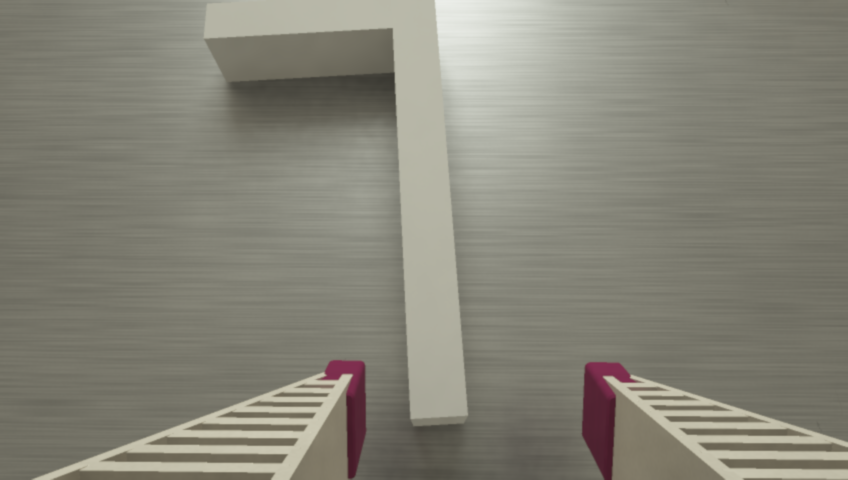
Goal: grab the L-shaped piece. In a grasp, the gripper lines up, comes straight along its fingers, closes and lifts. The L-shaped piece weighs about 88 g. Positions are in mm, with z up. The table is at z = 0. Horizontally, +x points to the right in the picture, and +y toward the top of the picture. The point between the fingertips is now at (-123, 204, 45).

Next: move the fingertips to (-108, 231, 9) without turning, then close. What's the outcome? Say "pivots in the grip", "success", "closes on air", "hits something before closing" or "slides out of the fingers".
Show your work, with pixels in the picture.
Open fingertips: (423, 330) and (593, 331)
Their height above the table: 9 mm
Way in: a finger hits the L-shaped piece at (409, 388).
Answer: hits something before closing

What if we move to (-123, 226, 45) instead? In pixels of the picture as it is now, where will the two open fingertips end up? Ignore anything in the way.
(368, 317) and (575, 318)

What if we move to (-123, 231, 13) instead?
(379, 325) and (552, 327)

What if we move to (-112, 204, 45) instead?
(406, 398) and (623, 399)

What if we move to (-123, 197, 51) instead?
(362, 427) and (591, 430)

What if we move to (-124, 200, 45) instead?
(361, 415) and (580, 417)
